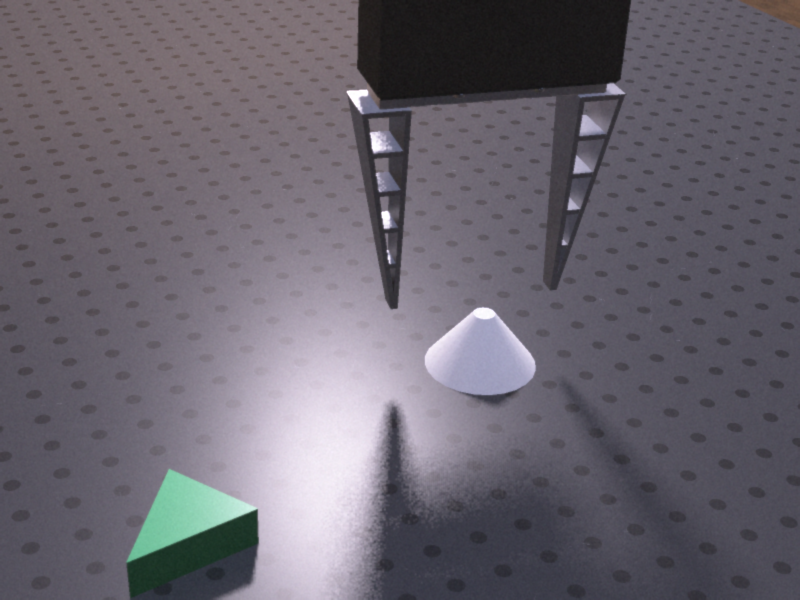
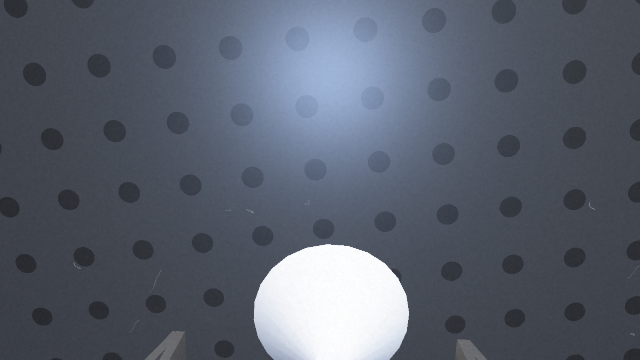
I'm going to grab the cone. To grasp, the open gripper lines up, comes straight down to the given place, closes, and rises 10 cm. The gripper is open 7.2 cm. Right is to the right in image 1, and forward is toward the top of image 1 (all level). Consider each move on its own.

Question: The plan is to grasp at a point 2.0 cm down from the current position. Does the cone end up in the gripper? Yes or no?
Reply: No

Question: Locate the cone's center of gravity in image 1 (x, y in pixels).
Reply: [481, 348]

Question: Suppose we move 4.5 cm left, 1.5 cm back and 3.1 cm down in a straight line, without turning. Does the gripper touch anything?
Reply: Yes.
